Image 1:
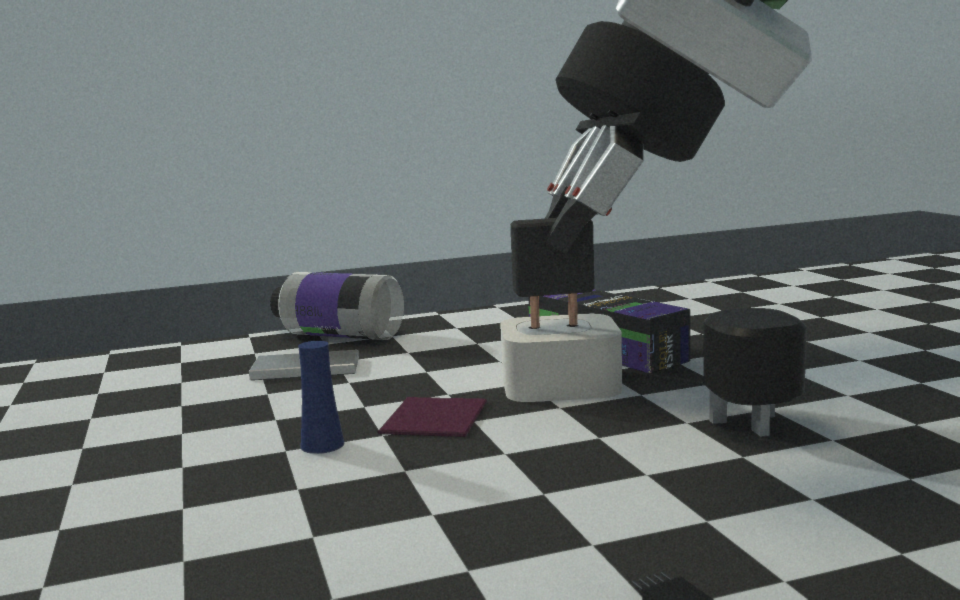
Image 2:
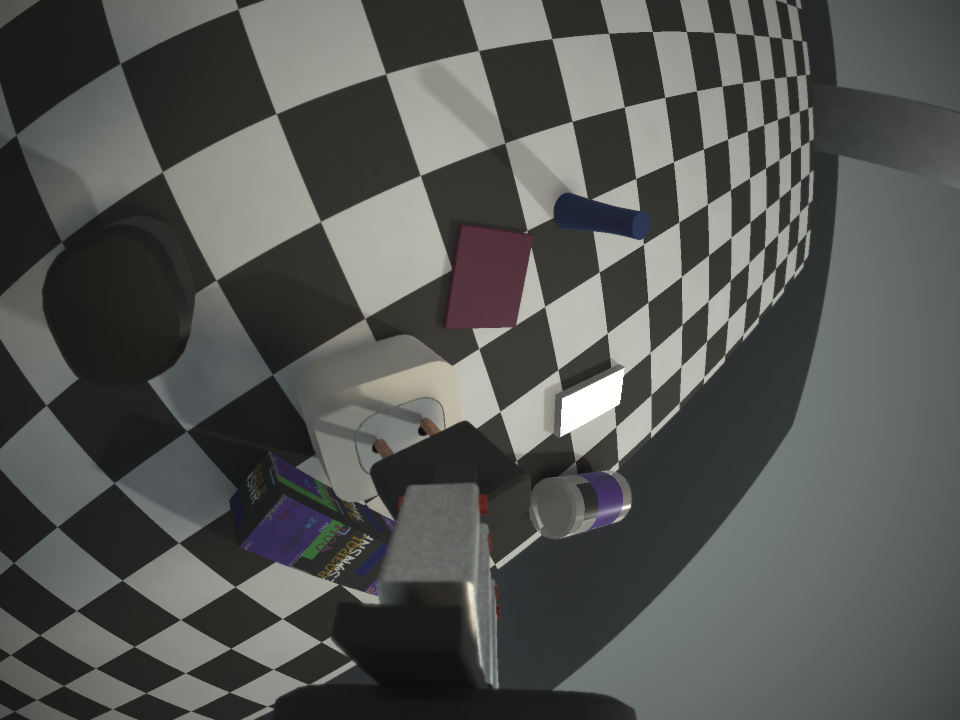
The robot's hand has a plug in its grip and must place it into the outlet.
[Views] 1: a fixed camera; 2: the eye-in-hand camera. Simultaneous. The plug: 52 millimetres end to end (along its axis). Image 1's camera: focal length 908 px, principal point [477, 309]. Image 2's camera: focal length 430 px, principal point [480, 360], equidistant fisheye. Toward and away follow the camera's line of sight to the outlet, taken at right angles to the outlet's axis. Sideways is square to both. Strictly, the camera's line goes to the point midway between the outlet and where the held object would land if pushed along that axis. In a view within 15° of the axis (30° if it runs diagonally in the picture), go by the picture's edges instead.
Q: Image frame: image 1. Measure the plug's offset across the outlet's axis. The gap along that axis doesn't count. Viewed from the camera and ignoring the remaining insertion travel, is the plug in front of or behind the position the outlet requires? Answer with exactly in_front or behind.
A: in_front
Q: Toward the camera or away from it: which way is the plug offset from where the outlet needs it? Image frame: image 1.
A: Toward
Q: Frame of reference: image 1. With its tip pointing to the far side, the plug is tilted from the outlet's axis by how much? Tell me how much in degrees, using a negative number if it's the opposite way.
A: 0.0
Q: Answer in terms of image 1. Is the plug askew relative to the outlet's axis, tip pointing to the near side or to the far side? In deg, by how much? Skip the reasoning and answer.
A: 0.0°
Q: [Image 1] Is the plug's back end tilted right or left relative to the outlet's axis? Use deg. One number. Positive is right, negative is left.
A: 0.0
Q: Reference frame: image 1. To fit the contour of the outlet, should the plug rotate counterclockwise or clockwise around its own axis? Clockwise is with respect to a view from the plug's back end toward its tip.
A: Clockwise
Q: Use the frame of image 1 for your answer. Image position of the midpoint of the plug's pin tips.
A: [554, 326]
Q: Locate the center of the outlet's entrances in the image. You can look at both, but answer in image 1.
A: [553, 326]
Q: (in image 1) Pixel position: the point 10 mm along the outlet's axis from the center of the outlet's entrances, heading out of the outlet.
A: [552, 306]
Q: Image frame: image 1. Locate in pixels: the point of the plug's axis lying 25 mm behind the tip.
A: [552, 276]
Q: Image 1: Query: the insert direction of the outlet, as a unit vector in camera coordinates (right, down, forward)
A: [0.05, 0.97, 0.23]
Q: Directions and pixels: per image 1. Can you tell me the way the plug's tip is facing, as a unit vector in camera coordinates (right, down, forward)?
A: [0.05, 0.97, 0.23]
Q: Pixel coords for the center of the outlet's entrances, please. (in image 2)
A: [402, 438]
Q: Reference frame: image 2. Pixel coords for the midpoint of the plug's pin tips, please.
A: [402, 432]
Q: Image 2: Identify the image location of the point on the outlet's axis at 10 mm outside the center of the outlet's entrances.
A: [414, 452]
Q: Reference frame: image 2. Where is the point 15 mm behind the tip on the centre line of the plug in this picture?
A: [420, 454]
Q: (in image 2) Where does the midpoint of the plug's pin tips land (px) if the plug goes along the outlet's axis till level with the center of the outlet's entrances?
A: [401, 431]
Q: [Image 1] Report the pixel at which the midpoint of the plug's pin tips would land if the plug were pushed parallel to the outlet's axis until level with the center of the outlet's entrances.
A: [554, 328]
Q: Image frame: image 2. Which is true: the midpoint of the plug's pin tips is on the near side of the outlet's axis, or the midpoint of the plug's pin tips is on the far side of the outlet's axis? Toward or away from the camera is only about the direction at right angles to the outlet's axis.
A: Near side
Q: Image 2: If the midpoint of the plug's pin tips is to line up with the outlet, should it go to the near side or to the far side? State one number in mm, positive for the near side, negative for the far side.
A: -3.0
